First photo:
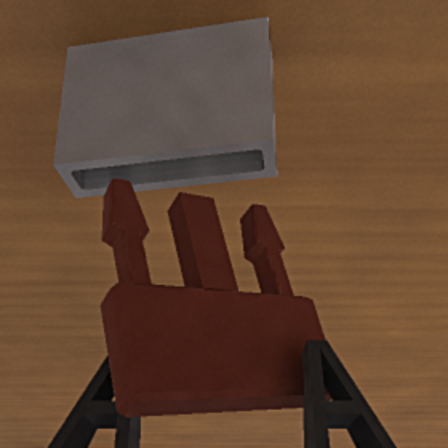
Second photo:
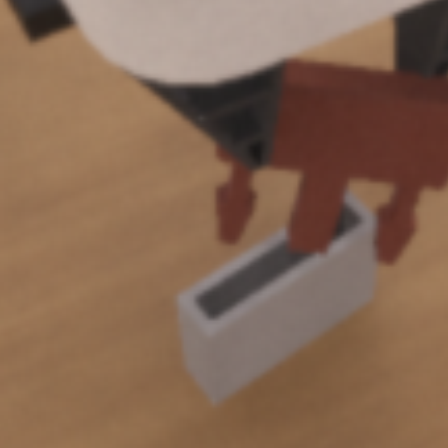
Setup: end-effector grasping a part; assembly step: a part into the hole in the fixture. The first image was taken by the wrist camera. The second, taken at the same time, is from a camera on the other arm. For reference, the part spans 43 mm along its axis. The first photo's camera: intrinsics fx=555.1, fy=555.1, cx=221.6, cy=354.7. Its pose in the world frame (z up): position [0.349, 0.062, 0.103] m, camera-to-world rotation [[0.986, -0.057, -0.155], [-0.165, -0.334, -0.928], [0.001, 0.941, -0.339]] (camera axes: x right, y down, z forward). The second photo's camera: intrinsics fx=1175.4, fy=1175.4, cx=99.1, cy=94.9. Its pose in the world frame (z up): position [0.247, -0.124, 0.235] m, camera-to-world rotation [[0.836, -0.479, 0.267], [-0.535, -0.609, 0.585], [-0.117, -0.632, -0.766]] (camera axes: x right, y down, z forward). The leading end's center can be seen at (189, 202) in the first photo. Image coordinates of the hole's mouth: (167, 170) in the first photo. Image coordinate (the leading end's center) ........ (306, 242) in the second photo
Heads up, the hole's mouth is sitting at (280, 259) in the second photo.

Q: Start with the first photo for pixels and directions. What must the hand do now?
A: Swing the part's rear end 12° left and 4° away from the camera, pivoting on its leading end. Twist it 39° counterclockwise, as seen from its rear end. Move the part 4.7 mm left and 1.7 mm towards the camera. Then push it straight in.
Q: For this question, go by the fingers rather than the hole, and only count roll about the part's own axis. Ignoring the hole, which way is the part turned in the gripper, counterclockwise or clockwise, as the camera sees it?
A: It's turned clockwise in the gripper.
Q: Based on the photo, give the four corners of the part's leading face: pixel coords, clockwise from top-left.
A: (112, 177), (267, 205), (253, 223), (102, 198)
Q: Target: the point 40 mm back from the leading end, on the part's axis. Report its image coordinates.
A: (236, 388)
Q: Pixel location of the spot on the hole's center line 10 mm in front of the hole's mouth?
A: (165, 213)
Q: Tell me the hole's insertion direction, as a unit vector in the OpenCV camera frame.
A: [0.00, -0.94, 0.34]
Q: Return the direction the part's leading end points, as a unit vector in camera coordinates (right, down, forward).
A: [-0.22, -0.90, 0.38]
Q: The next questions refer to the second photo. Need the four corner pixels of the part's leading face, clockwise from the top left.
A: (219, 220), (393, 242), (395, 265), (218, 242)
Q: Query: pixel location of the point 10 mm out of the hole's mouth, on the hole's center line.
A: (280, 232)
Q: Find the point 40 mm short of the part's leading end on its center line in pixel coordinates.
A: (350, 91)
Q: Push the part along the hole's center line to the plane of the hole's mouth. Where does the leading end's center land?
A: (305, 258)
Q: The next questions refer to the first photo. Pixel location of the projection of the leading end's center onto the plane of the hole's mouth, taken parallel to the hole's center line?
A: (190, 177)
